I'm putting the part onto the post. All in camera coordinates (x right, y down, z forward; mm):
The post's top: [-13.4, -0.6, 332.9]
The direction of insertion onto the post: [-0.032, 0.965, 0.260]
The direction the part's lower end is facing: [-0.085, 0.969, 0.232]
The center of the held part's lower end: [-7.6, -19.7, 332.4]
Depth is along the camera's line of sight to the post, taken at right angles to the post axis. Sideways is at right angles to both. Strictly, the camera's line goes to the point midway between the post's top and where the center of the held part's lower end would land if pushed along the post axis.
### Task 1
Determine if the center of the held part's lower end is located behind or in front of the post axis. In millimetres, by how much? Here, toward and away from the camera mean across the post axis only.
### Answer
behind, 4.4 mm
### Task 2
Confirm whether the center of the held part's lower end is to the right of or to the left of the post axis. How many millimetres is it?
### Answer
right, 5.3 mm
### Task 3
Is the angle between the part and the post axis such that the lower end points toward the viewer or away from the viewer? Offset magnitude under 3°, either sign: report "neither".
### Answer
neither
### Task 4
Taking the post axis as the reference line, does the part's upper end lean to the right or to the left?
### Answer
right
